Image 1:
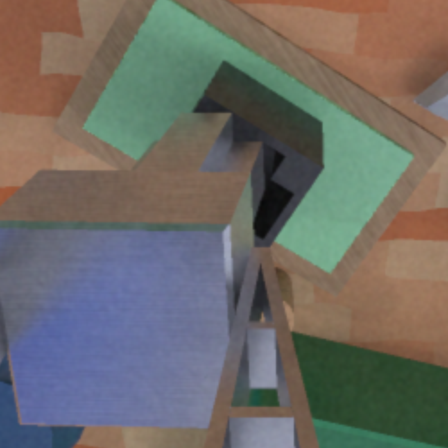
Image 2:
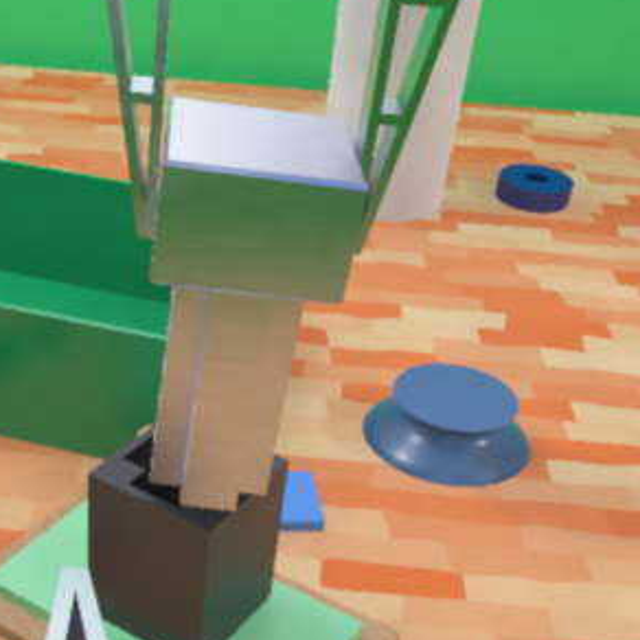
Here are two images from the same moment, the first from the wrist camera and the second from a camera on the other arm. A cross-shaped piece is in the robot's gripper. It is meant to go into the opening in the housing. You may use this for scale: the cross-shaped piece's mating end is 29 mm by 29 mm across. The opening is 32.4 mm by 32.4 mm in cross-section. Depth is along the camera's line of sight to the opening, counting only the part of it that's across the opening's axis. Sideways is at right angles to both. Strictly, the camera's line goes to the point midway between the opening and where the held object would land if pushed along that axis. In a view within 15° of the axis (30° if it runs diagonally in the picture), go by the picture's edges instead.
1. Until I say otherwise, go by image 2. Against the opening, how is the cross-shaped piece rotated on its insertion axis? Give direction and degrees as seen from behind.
Anticlockwise 33.6°
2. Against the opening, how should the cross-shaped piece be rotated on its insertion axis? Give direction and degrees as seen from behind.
Clockwise 33.6°
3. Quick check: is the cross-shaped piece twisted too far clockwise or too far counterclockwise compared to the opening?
counterclockwise
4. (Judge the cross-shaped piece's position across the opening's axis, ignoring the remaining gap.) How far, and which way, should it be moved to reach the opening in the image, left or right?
4.7 mm left
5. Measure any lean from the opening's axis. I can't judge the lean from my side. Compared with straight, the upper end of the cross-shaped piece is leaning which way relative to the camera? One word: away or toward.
away
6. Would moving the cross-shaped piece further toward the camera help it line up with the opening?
No
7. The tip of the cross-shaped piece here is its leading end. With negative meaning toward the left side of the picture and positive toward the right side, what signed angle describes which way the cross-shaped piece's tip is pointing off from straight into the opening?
-3.7°
